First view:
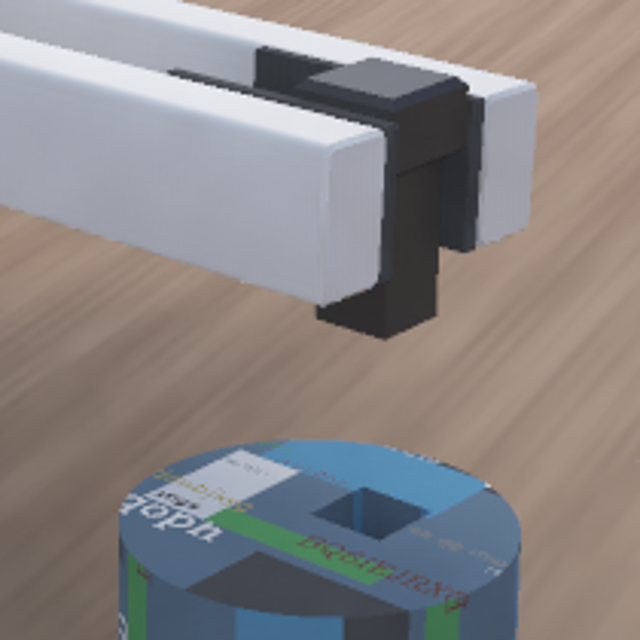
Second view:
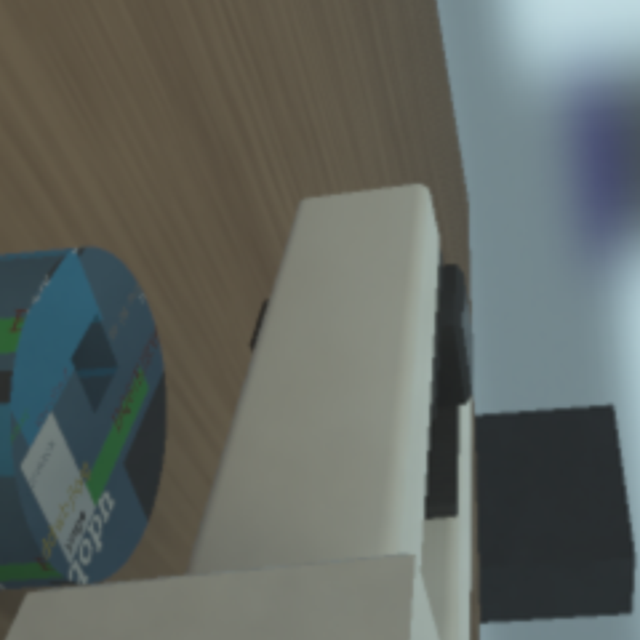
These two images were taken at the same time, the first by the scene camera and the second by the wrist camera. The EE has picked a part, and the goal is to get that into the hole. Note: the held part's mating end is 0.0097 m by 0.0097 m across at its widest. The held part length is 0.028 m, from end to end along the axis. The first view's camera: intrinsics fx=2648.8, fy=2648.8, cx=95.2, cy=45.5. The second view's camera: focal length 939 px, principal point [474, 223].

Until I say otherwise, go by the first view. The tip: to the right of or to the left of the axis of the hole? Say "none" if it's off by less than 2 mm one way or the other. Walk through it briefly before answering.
Tip at [376, 317], hole at [371, 513]
Gap along the axis ≈ 24.1 mm
Pushed straight in, it lands at [371, 513]
Its miss has a component of 0.1 px to the right
Scale that way ≈ 8.73 px/mm
Offset = 0.1 / 8.73 = 0.0 mm
Answer: none
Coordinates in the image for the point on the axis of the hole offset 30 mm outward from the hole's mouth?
[377, 268]
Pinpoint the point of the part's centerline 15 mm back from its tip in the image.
[379, 191]
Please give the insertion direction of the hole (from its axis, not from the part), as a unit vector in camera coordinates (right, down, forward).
[0.01, 0.96, 0.27]
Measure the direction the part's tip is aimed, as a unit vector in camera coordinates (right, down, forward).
[0.01, 0.96, 0.27]
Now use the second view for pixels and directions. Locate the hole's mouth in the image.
[95, 362]
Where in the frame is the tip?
[264, 349]
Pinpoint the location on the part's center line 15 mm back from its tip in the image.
[372, 340]
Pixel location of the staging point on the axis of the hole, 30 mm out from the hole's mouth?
[307, 345]
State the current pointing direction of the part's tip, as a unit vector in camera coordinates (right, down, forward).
[-0.99, 0.09, 0.06]
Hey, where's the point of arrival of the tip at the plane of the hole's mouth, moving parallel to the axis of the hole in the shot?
[95, 362]
